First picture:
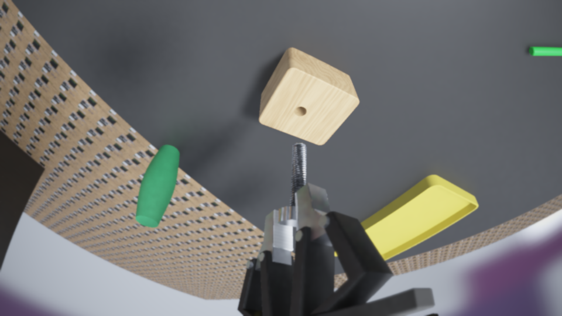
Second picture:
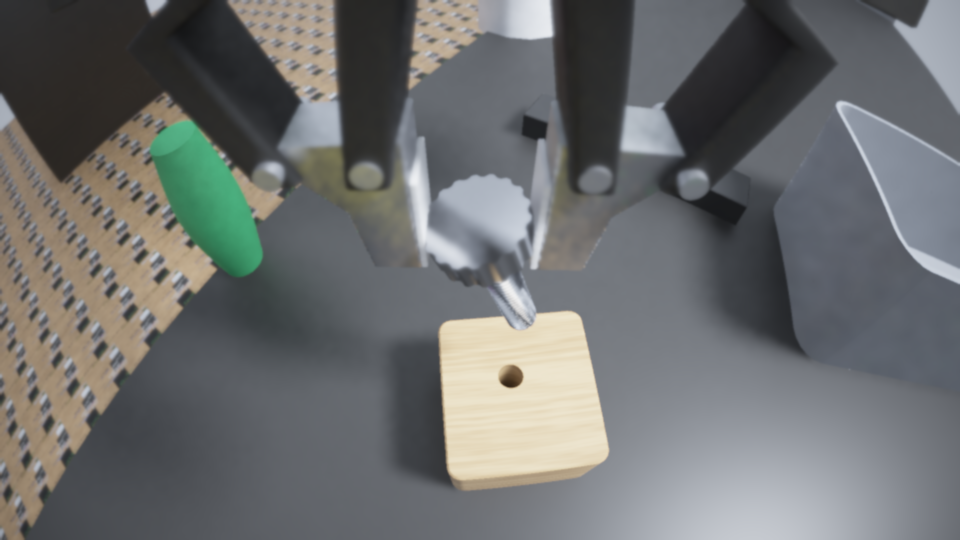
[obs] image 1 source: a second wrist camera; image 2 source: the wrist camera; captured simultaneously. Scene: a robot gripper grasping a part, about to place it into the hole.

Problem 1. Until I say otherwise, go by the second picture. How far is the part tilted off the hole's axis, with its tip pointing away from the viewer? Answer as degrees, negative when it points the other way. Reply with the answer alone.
+9
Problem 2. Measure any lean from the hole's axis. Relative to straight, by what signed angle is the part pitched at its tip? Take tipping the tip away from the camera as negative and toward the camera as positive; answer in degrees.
-9°
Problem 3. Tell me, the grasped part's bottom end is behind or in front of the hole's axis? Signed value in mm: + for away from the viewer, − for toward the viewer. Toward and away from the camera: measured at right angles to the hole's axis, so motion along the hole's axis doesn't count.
+3.1
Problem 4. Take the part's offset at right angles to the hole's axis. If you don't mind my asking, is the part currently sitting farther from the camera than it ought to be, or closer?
farther
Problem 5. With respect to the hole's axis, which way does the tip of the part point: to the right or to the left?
right
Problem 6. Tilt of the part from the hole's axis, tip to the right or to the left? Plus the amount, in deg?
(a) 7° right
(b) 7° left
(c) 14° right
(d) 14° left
c
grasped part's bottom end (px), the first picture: (299, 145)
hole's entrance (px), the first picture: (300, 111)
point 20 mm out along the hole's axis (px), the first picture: (302, 131)
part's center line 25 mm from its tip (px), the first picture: (298, 188)
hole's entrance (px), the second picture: (510, 376)
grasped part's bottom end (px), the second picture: (521, 316)
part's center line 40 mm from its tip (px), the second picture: (480, 230)
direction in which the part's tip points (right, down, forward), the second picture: [0.26, 0.46, 0.85]
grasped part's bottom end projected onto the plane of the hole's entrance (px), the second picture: (511, 367)
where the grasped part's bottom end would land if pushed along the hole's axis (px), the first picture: (296, 109)
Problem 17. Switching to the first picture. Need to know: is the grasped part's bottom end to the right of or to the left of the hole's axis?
left
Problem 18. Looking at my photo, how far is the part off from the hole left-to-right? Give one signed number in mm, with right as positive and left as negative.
-2.2 mm
